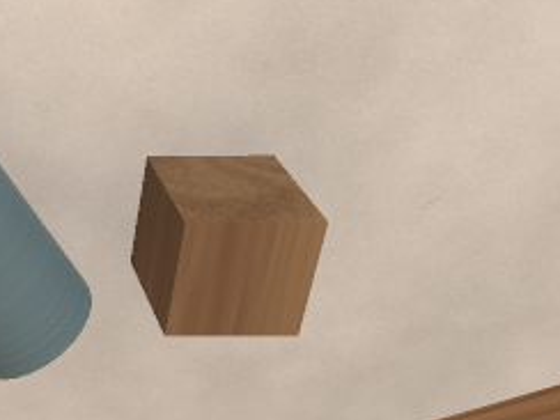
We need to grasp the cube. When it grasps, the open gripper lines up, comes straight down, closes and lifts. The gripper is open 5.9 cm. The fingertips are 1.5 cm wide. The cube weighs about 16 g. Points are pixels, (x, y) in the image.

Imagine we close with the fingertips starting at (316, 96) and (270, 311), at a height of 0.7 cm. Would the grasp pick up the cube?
Yes
